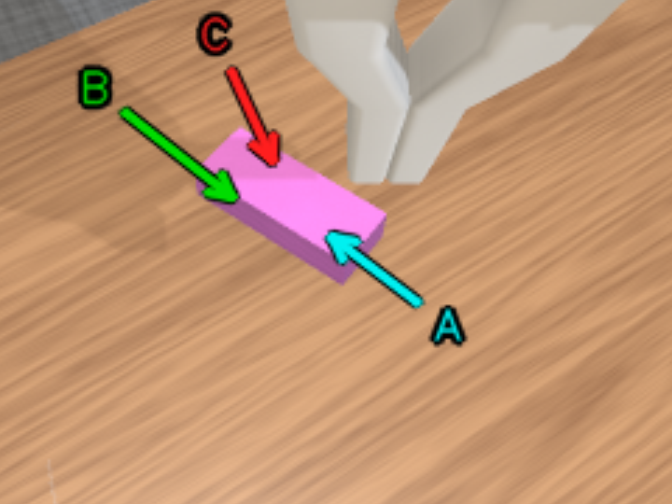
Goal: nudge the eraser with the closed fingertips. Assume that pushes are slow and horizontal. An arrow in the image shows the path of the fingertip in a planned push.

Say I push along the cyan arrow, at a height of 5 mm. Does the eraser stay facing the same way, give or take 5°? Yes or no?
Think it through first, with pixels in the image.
The push goes from (417, 302) to (331, 237).
In the image, it goes mostly left.
The center of mass is at (289, 203).
The push's line passes through the center of mass.
Pushing left, through the center of mass, slides it with almost no turn.
Answer: Yes
